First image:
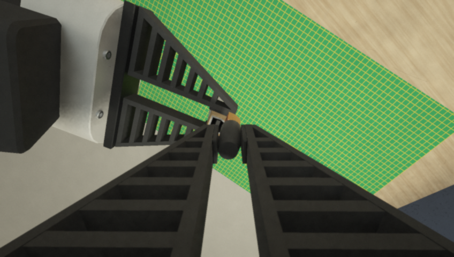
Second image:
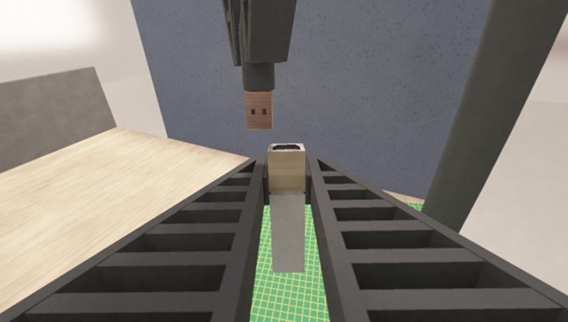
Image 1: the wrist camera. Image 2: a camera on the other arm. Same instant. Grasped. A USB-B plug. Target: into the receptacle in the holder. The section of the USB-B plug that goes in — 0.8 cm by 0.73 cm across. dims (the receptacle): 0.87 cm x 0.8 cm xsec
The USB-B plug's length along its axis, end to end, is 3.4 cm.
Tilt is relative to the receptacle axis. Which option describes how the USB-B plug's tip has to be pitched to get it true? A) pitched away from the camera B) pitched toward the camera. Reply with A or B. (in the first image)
B
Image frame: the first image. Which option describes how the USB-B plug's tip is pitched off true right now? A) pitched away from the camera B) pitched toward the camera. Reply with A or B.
A
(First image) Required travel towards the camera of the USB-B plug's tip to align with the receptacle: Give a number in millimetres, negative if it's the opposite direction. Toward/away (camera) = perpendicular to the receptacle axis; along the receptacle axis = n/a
-5.4
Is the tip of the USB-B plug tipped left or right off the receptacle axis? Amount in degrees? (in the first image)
Right, 5°
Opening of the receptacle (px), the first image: [216, 125]
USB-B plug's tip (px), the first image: [232, 120]
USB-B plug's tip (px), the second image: [261, 126]
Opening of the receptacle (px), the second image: [286, 147]
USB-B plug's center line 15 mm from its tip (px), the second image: [258, 79]
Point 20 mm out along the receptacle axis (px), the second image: [285, 80]
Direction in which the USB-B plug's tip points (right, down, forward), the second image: [0.02, 0.93, 0.37]
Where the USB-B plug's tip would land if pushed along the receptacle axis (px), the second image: [262, 143]
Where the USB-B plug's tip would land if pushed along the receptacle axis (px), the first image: [231, 116]
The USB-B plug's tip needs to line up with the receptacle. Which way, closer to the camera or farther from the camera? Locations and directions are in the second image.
Closer
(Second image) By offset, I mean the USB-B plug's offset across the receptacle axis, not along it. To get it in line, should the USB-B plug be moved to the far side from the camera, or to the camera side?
To the camera side, 6.5 mm.
